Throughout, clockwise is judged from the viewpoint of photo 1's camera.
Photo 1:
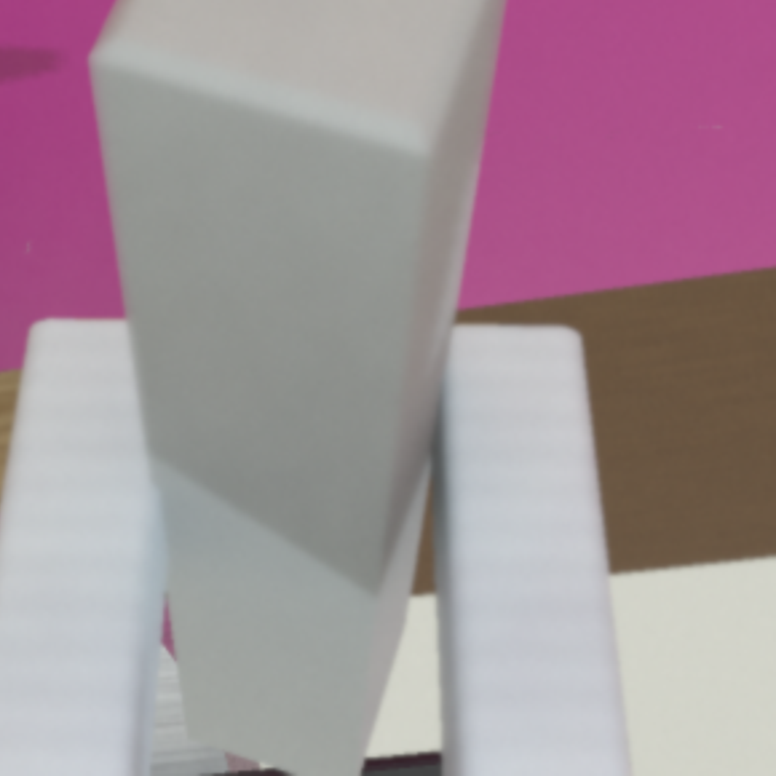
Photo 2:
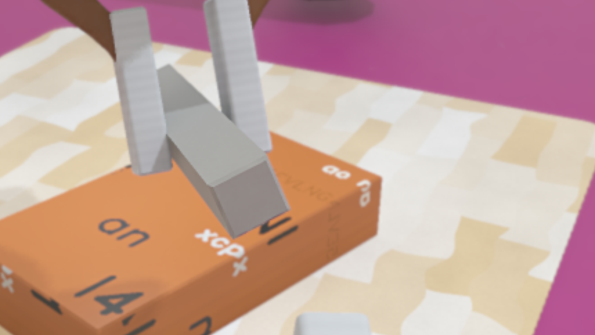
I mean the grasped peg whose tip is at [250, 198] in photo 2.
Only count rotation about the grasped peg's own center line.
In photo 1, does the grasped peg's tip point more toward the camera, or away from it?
Away
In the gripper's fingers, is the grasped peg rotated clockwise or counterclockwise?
Clockwise
